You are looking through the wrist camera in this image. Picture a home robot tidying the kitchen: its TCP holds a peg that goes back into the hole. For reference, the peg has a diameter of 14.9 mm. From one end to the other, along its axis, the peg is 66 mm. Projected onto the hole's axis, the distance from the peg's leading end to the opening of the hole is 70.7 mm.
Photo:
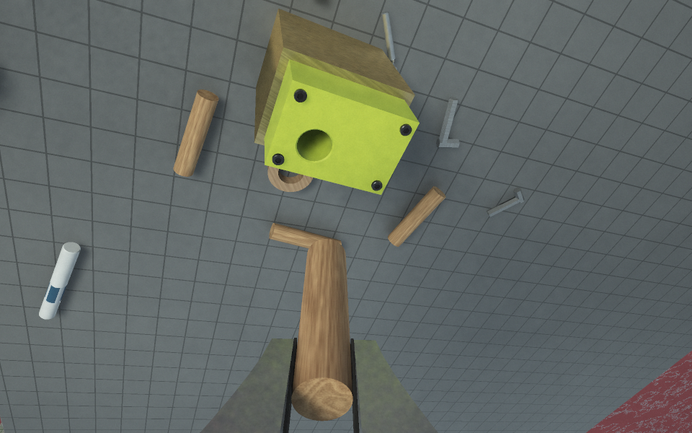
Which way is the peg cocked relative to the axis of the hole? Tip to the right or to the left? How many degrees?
6 degrees right
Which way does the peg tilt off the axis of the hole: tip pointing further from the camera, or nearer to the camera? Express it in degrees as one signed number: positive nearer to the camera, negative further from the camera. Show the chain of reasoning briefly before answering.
If it were straight, the peg would be seen about 44° from end-on
It's seen about 32° from end-on
Its tail end leans 44 - 32 = 12° nearer to the camera, so its tip points further from the camera
So: -12
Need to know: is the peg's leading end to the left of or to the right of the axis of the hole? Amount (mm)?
3.7 mm left
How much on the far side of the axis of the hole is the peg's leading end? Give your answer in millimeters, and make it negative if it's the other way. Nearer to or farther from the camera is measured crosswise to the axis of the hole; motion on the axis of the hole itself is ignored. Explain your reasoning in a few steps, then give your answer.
Tip at [326, 255], hole at [314, 146]
Gap along the axis ≈ 70.7 mm
Pushed straight in, it lands at [310, 161]
Its miss has a component of 14.0 px further from the camera
Scale that way ≈ 1.72 px/mm
Offset = 14.0 / 1.72 = 8.1 mm
So: 8.1
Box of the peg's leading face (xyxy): [307, 239, 345, 272]
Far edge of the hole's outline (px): [317, 161]
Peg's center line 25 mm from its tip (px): [325, 295]
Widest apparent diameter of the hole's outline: 35 px
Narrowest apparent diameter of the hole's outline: 31 px
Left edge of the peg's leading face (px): [307, 258]
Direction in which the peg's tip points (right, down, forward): [-0.03, -0.44, 0.90]
